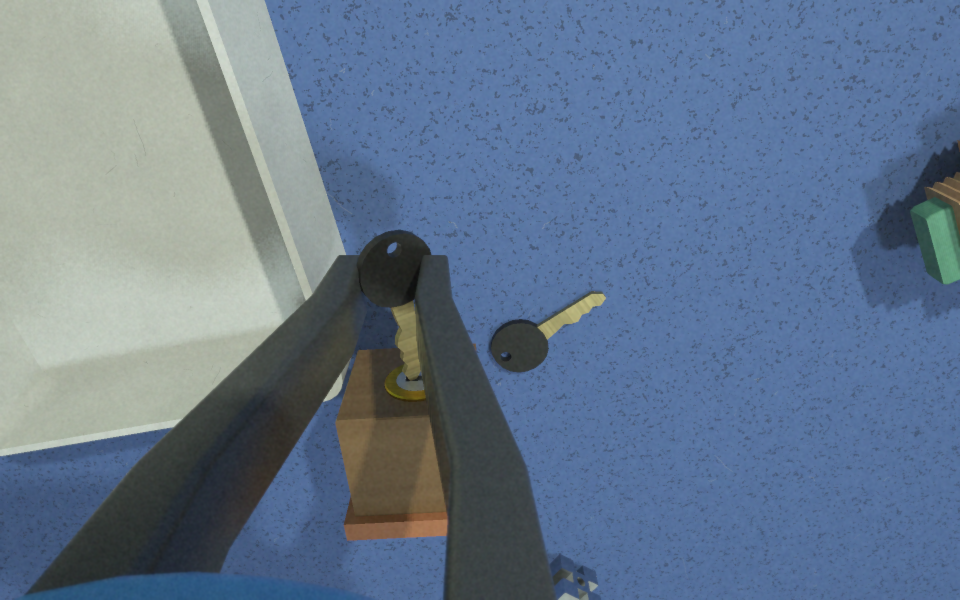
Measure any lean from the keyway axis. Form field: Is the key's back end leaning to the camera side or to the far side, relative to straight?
The back end leans 4° to the camera side.

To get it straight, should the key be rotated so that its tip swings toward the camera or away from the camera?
Toward the camera

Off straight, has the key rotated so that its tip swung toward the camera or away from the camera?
Away from the camera

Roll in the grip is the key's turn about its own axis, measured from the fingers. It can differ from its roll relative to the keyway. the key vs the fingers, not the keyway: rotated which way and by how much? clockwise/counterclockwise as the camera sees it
counterclockwise, 31°

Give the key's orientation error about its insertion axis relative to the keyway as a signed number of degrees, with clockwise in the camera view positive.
-31°

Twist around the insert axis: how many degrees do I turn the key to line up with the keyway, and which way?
31°, clockwise

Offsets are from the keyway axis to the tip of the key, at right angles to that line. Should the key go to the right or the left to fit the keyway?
It should go to the right.

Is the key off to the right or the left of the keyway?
It's off to the left.

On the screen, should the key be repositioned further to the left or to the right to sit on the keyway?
It should be repositioned further to the right.
